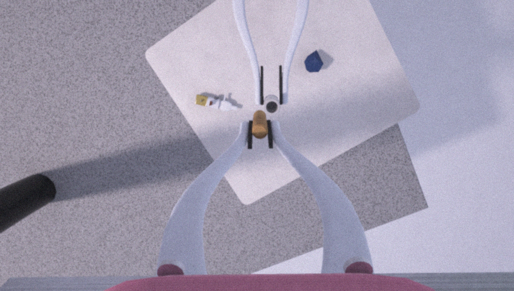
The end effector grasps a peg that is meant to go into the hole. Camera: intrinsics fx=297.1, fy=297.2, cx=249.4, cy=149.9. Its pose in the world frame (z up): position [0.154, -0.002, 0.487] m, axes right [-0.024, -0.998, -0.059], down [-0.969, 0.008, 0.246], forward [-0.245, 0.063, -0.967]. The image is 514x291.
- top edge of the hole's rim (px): [272, 101]
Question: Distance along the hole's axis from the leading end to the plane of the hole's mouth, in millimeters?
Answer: Can't tell exactly when looking along the axis: probably 26 to 49 mm. A look from the side would settle it.
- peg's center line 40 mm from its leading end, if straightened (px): [258, 132]
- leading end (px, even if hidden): [259, 116]
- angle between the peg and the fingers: 7°
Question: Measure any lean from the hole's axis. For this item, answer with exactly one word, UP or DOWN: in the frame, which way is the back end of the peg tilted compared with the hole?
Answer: UP
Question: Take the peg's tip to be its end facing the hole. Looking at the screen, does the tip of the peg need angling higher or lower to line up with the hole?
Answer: Higher
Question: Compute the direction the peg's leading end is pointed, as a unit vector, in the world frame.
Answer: [0.05, 0.03, -1.00]
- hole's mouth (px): [271, 107]
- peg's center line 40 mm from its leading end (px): [259, 130]
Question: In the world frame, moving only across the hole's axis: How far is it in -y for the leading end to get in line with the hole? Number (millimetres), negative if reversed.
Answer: 8.4
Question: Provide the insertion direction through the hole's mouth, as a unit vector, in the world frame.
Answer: [0.08, 0.01, -1.00]
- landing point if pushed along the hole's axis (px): [260, 105]
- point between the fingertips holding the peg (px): [259, 123]
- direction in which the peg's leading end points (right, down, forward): [0.03, -0.29, 0.96]
